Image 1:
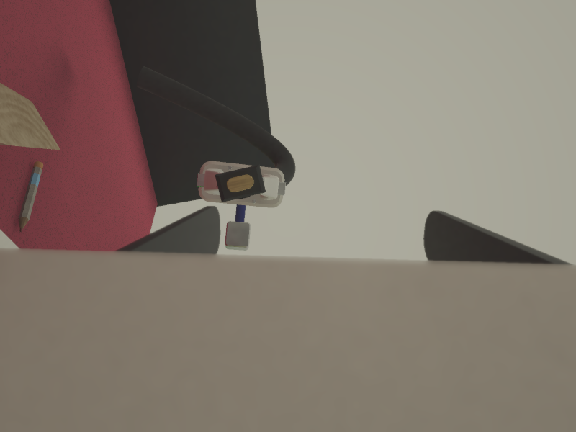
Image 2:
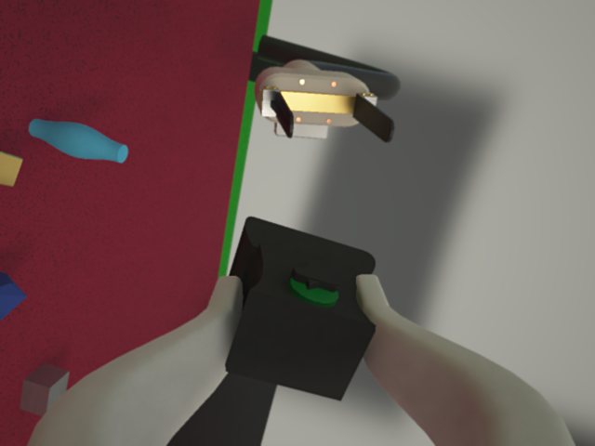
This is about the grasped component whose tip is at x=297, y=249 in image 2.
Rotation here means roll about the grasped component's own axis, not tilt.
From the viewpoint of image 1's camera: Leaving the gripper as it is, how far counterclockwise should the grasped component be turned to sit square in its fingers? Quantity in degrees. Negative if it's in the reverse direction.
-19
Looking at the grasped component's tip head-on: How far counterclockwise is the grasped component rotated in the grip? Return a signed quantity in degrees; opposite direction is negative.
19
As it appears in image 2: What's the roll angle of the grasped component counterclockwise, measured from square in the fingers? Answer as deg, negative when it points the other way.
-19
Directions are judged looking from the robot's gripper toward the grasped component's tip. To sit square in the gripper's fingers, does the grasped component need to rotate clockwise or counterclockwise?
counterclockwise
